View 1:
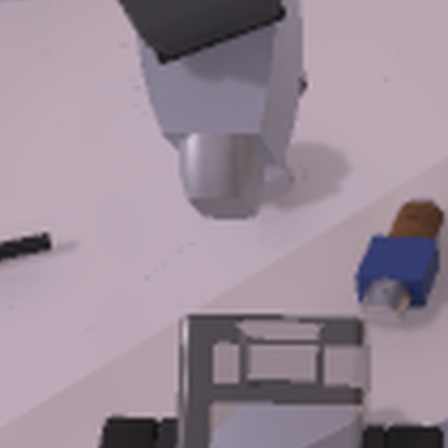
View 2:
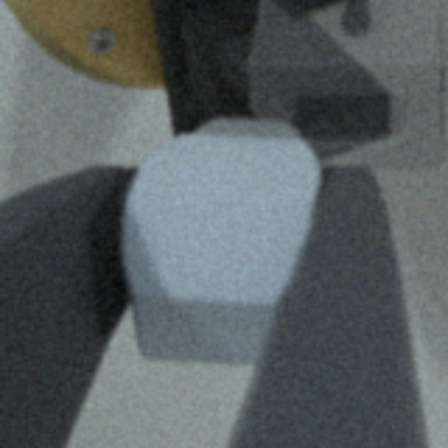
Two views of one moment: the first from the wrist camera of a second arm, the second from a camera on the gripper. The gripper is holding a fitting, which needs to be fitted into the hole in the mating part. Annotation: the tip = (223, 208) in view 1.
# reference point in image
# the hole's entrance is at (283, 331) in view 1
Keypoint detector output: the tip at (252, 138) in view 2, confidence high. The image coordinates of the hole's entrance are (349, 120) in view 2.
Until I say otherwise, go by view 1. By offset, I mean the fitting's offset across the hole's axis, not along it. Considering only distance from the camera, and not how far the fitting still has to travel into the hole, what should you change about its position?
Move it farther from the camera

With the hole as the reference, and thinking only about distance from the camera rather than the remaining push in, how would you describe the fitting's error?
Closer to the camera than the target

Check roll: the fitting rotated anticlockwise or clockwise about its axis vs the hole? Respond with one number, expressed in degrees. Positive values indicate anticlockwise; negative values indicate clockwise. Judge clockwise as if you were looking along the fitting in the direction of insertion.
-3

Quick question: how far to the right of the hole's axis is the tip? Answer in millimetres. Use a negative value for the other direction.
-7

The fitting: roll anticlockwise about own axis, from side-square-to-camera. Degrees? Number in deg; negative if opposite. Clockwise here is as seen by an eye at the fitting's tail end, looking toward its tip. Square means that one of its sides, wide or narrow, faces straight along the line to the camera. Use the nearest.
-11

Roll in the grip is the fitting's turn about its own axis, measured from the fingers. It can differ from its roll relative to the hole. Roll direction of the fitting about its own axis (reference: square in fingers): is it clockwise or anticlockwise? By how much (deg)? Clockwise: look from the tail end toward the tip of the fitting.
Clockwise, 3 degrees
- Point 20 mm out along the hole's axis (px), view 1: (289, 156)
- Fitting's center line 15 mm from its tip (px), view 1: (224, 67)
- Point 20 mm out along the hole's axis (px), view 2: (342, 217)
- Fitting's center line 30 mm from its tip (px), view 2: (213, 305)
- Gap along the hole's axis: 11 mm
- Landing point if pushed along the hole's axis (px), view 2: (260, 86)
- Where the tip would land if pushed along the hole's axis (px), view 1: (218, 315)

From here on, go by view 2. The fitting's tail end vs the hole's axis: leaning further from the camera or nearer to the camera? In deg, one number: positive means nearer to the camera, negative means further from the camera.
1
